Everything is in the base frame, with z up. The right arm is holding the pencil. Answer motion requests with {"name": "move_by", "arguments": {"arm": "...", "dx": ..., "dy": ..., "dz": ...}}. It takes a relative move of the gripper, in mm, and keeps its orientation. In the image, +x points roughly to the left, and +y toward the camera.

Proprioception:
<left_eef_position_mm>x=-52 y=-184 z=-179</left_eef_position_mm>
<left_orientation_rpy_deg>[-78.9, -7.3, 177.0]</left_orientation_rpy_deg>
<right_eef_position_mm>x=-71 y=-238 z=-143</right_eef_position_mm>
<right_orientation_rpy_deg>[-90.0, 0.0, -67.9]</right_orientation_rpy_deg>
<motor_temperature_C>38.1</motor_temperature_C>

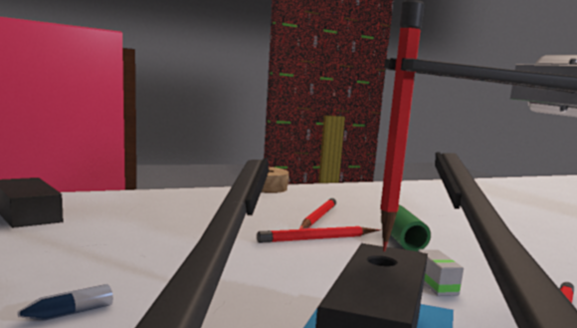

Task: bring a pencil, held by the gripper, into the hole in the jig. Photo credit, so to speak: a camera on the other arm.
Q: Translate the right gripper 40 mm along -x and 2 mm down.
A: {"name": "move_by", "arguments": {"arm": "right", "dx": -40, "dy": 0, "dz": -2}}
